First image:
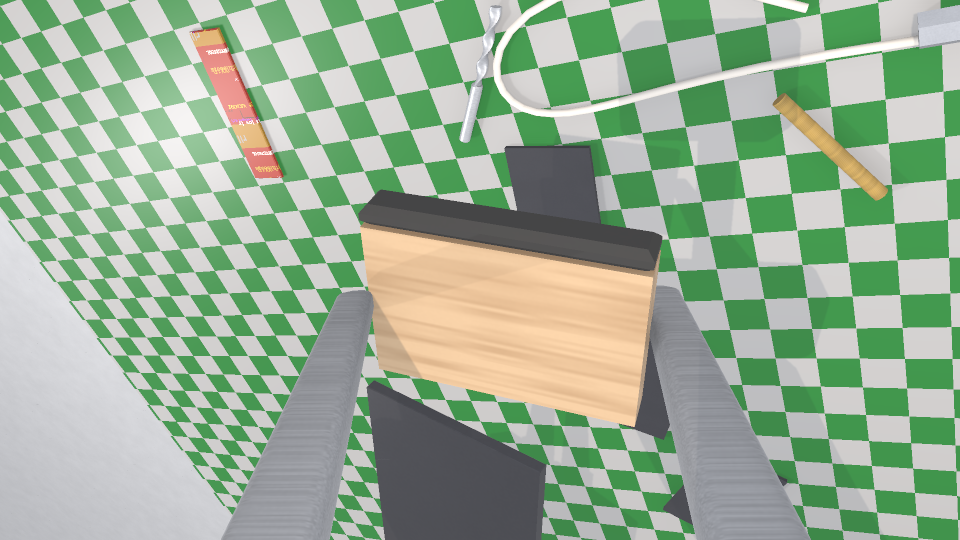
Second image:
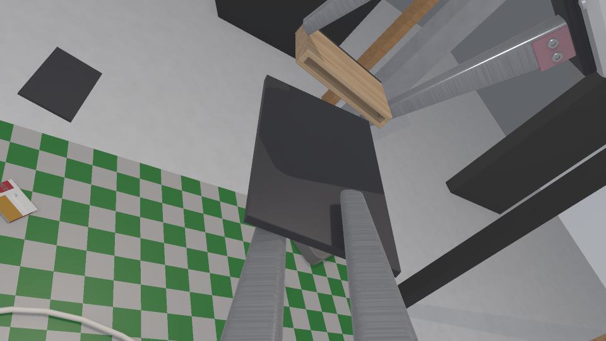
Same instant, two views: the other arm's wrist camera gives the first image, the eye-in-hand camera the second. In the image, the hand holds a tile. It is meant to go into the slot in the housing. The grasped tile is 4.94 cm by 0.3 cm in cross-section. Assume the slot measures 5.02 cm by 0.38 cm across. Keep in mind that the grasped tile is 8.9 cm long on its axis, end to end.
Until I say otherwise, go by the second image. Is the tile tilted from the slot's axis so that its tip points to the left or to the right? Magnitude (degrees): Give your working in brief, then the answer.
Tip at [317, 100]
50 mm back along its center line: [321, 168]
If it were straight, that would be at [323, 170]
The difference has a component of 2.1 px to the left
At about 2.86 px/mm, that's 2.1 / 2.86 = 0.7 mm
Its tail end leans asin(0.7 / 50) = 1° that way, so its tip points to the right
Answer: 1 deg right

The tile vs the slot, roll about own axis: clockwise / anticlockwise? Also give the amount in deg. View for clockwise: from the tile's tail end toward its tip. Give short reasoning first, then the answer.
Across its tip, its midline runs from [265, 77] to [367, 123]
Matched to the slot, that would run from [273, 66] to [358, 132]
So it's rolled about 14° anticlockwise
Answer: 14 deg anticlockwise

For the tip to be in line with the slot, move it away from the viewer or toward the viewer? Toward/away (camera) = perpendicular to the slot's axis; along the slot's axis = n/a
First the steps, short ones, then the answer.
The second image: tip at [317, 100], slot at [346, 91]
The first image: tip at [451, 423], slot at [507, 383]
Let g be the gap along the axis, d the offset away from the second image's camera, and s the offset to the right in the second image
s ≈ -13.1 mm
In the second image it looks 1.5 mm out along the axis: 0.47 g + 0.88 d + 0.05 s = 1.5
In the first image it looks 9.1 mm out along the axis: 0.72 g - 0.26 d + 0.64 s = 9.1
Solving: g = 21.1 mm, d = -8.8 mm
Answer: away

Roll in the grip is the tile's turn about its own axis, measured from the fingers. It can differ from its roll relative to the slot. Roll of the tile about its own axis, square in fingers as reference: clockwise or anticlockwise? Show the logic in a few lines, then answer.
Across its tip, its midline runs from [265, 77] to [367, 123]
Square in the fingers, that would run from [260, 102] to [375, 99]
So it's rolled about 29° clockwise
Answer: clockwise

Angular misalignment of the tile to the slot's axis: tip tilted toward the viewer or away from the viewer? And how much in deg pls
1 deg away
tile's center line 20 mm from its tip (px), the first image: [453, 478]
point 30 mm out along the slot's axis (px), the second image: [352, 124]
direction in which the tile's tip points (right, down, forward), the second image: [0.00, -0.58, 0.81]
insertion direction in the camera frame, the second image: [-0.02, -0.59, 0.81]
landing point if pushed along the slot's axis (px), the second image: [316, 79]
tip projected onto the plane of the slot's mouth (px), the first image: [447, 356]
